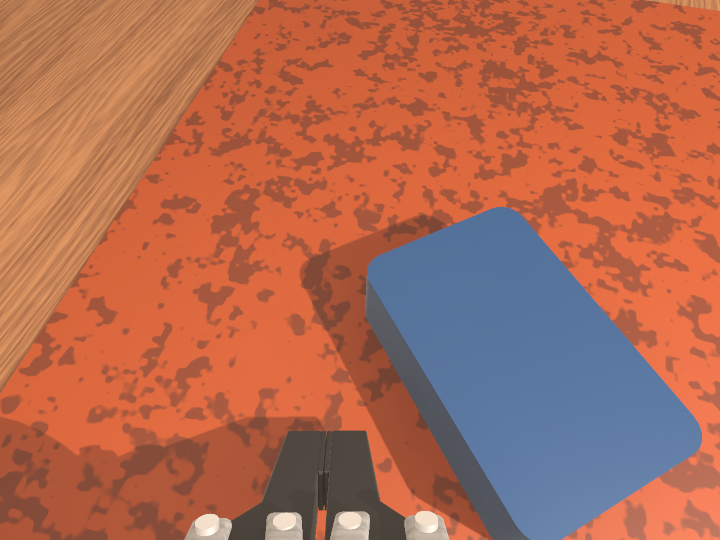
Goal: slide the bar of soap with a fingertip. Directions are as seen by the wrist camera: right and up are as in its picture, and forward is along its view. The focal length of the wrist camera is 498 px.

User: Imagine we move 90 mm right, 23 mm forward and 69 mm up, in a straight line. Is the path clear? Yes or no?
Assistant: No

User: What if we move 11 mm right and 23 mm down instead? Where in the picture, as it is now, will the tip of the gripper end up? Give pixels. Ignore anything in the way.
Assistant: [366, 529]

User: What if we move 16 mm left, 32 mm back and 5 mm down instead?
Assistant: [245, 522]
